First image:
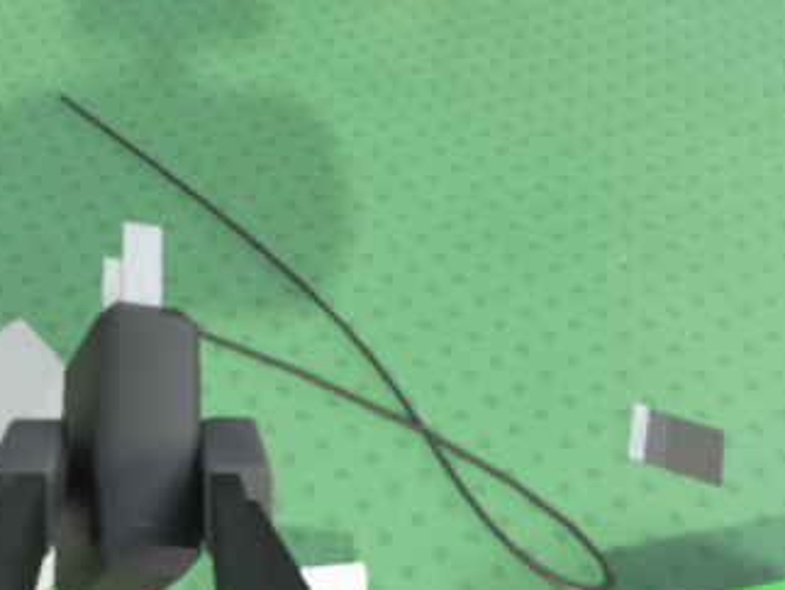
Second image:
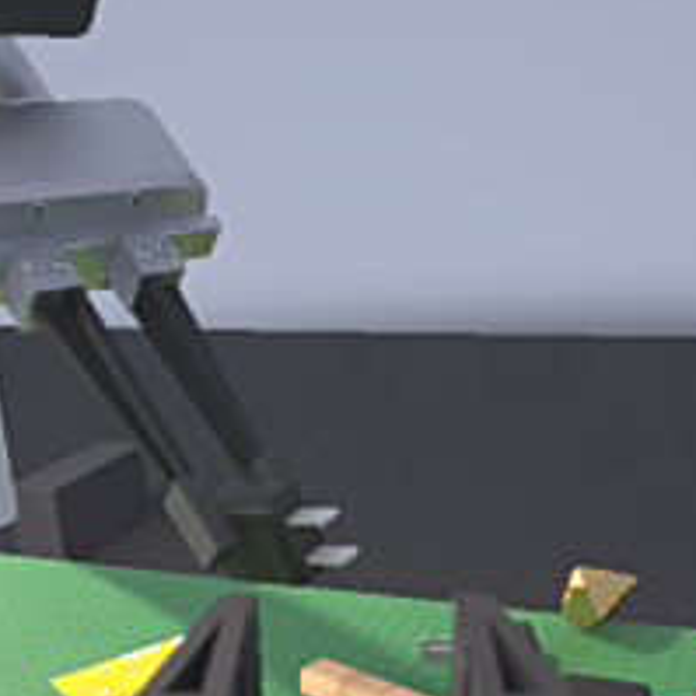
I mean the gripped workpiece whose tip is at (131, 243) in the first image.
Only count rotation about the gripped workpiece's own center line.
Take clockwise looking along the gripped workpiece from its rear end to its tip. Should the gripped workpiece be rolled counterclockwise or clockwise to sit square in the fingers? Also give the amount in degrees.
counterclockwise, 17 degrees
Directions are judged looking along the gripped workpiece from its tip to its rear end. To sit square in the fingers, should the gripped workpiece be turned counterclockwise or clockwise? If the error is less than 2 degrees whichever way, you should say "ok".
clockwise
